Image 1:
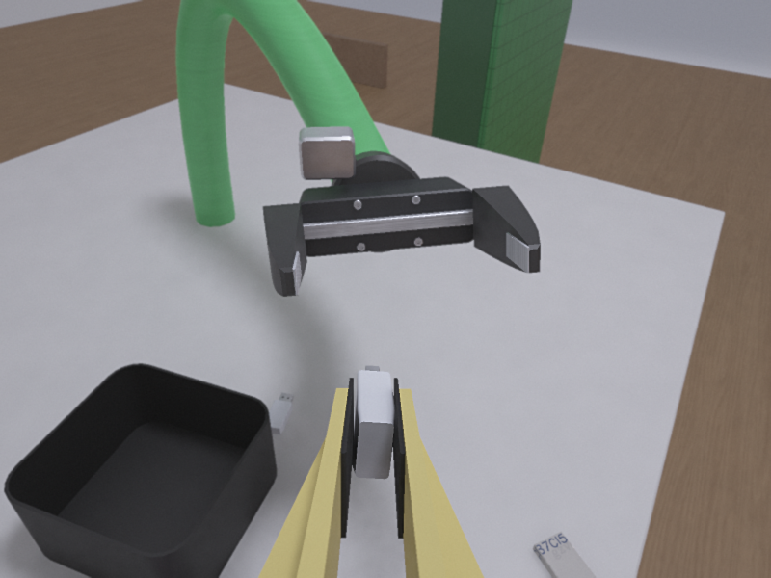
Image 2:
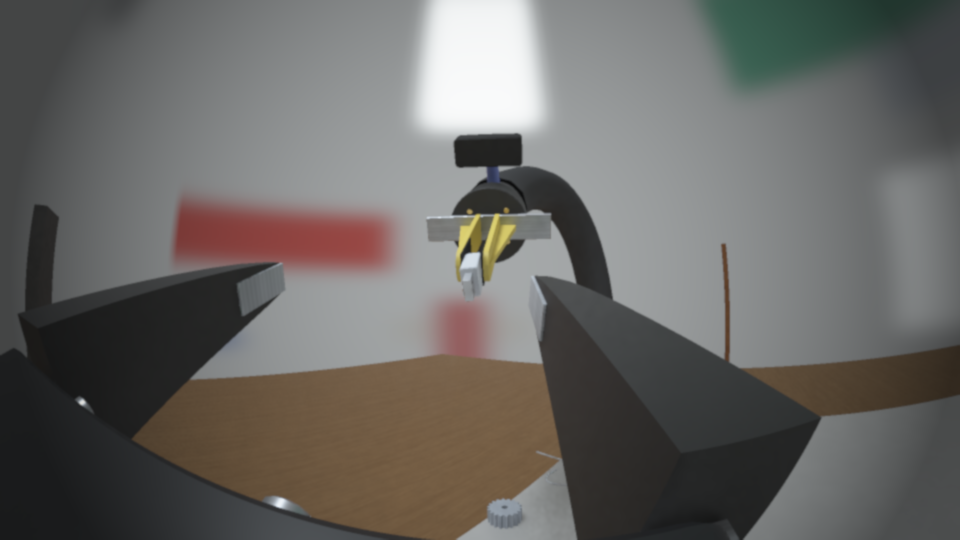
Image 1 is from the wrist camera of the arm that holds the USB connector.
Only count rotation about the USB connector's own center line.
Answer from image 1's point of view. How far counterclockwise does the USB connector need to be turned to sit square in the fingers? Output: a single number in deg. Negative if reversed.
4
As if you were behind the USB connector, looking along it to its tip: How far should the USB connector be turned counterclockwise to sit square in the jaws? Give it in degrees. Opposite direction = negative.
4
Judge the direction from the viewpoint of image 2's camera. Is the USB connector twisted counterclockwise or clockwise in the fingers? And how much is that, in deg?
Counterclockwise, 4°
